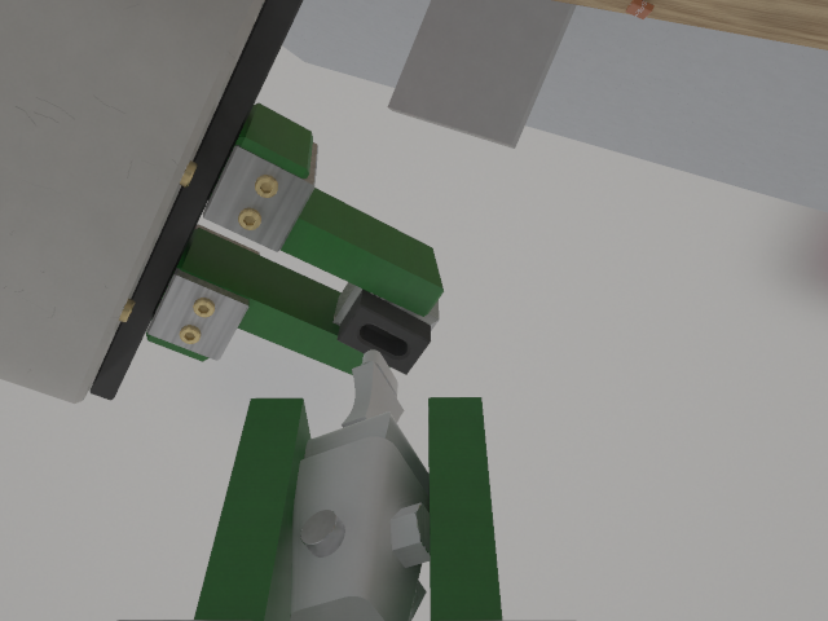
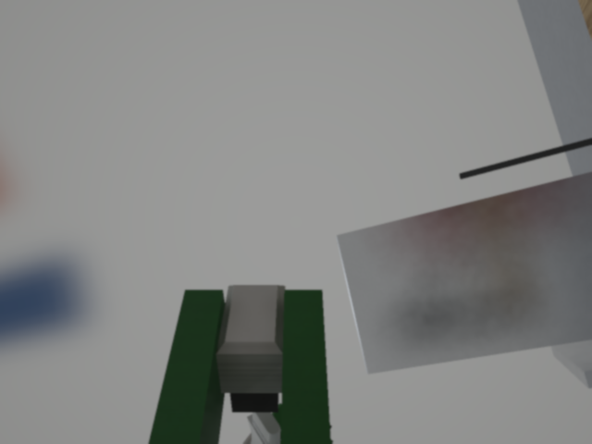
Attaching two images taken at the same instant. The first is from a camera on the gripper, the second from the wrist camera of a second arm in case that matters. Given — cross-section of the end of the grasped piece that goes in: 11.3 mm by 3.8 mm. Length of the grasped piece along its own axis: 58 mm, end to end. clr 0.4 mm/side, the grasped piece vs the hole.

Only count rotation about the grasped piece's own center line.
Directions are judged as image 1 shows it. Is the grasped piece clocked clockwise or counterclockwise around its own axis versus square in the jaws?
Counterclockwise

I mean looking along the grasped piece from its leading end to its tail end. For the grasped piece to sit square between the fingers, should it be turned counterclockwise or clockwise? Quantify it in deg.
Counterclockwise, 25°

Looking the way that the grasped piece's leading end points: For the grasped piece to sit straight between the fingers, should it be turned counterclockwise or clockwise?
Clockwise

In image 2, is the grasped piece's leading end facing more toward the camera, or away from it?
Toward
